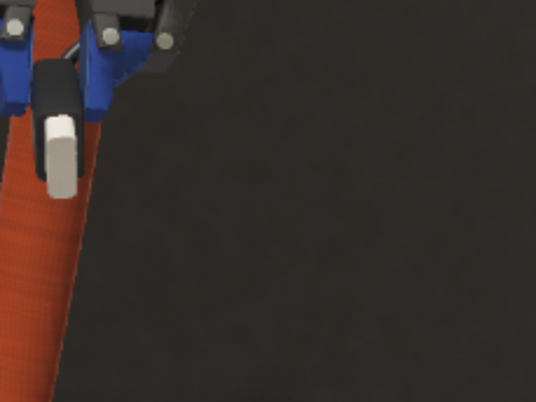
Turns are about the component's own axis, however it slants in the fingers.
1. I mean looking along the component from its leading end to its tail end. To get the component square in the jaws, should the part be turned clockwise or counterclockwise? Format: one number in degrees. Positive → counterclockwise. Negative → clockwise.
-9

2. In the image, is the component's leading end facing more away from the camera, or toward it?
toward
